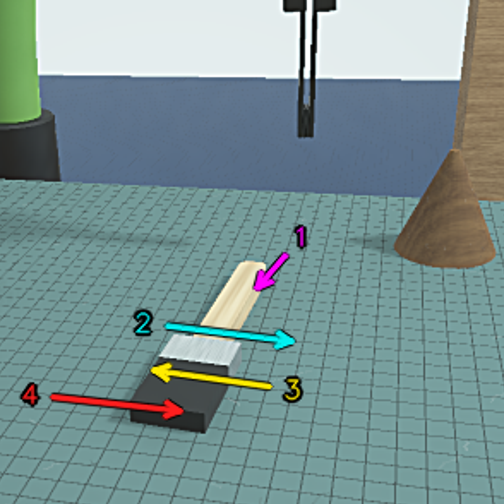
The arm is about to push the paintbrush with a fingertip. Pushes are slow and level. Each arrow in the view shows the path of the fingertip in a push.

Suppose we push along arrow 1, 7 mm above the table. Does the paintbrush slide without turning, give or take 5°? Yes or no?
Yes
